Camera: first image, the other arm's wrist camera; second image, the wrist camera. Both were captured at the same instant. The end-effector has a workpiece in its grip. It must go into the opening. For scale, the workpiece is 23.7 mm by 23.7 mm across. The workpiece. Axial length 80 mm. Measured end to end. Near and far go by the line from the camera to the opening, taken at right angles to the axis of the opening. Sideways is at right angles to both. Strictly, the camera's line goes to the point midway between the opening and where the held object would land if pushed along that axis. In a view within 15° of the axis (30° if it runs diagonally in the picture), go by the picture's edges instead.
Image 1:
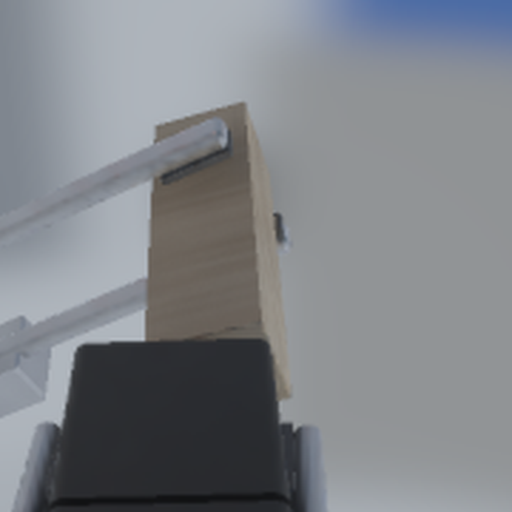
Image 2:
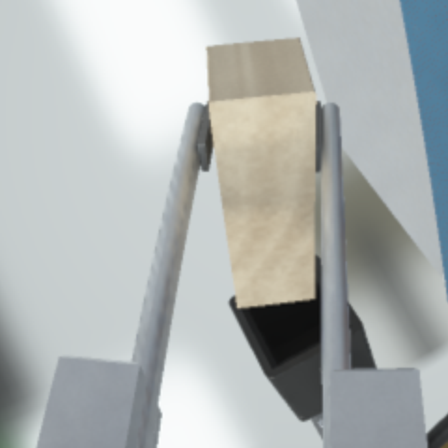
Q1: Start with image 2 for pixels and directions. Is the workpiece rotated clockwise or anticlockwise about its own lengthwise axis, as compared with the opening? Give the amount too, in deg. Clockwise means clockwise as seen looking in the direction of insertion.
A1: clockwise, 17°
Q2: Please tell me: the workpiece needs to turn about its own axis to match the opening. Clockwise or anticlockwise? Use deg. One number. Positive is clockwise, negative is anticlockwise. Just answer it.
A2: -17
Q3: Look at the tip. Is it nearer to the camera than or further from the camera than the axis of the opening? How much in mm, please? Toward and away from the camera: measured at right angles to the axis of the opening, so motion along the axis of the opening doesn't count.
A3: further, 8.8 mm
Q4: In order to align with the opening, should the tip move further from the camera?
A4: no
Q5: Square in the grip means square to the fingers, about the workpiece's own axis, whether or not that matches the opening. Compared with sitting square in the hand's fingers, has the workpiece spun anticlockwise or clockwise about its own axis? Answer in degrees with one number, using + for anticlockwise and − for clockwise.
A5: 10
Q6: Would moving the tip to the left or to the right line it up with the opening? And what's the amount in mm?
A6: right, 0.5 mm
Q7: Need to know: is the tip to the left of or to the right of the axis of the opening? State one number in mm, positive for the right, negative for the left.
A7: -0.5
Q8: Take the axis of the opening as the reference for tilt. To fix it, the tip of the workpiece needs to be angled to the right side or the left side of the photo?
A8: It needs to be angled to the right side.
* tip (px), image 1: (220, 375)
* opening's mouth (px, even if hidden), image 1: (175, 418)
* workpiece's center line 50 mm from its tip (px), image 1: (215, 218)
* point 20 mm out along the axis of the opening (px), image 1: (177, 358)
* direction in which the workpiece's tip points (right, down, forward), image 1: [0.05, 0.78, -0.63]
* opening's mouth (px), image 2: (293, 313)
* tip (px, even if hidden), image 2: (271, 273)
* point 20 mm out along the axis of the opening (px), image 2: (278, 284)
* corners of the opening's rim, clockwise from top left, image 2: (244, 302), (309, 268), (344, 323), (275, 361)
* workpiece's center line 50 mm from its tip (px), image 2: (263, 160)
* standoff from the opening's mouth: 13.9 mm
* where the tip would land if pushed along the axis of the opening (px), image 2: (281, 294)
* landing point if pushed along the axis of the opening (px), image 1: (222, 417)
